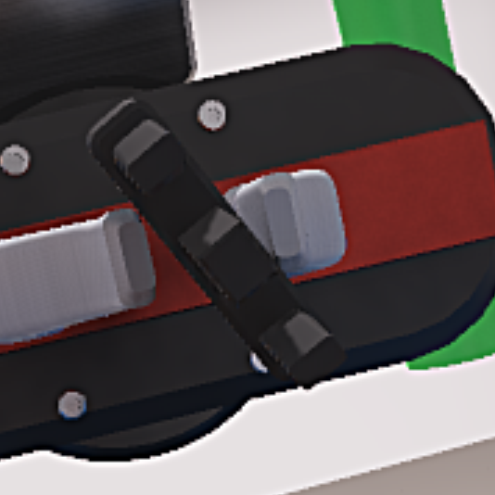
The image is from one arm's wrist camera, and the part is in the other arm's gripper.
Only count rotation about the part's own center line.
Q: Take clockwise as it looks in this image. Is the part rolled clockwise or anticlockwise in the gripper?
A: Anticlockwise
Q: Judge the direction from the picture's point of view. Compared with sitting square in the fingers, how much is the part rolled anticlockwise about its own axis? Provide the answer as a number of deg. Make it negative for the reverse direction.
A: +27.7
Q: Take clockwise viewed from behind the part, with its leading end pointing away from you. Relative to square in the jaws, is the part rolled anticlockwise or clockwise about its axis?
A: Clockwise
